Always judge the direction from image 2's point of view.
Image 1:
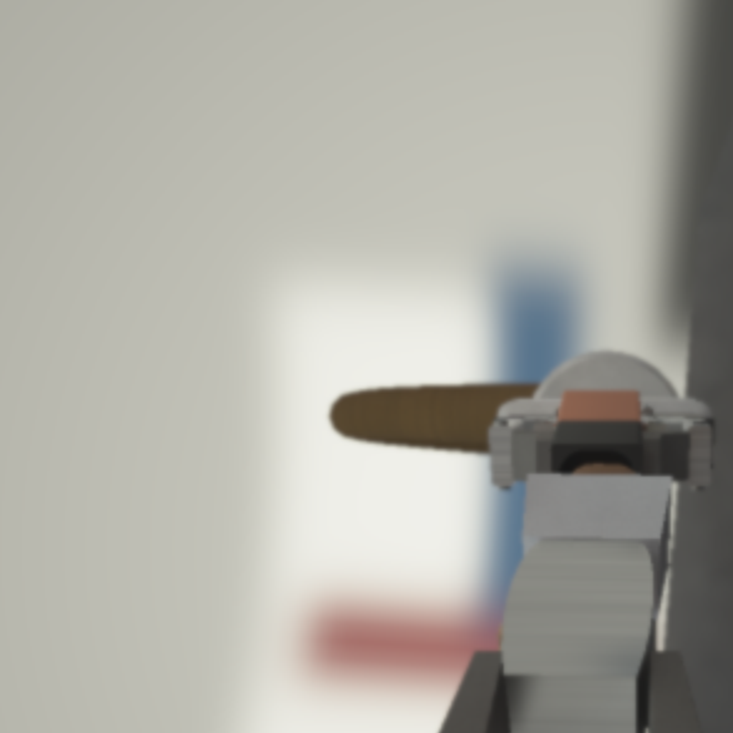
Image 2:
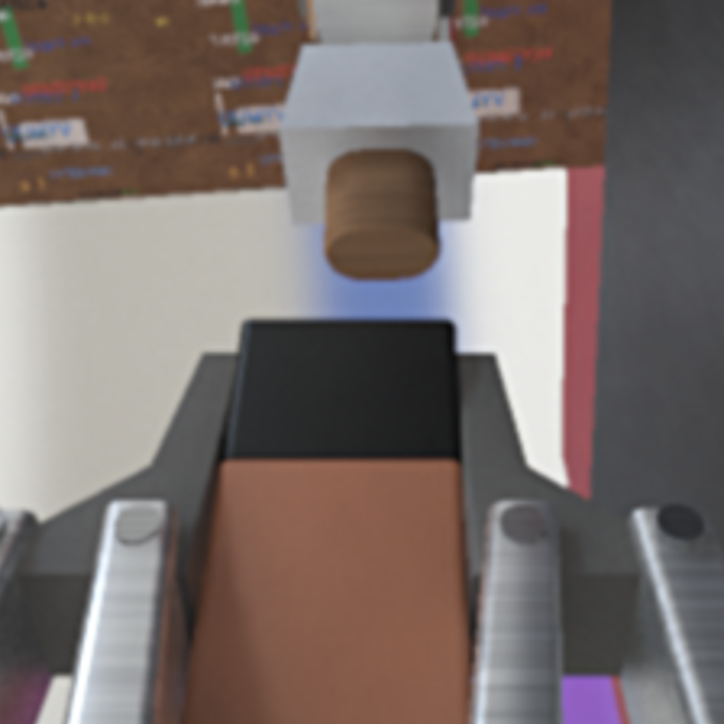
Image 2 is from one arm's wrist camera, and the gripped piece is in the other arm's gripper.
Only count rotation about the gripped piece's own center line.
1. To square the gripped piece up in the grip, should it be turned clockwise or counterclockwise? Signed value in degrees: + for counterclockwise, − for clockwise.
0

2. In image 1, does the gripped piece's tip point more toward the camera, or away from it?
Away

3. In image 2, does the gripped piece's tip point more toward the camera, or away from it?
Toward

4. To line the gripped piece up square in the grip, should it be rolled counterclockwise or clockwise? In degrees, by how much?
0 degrees
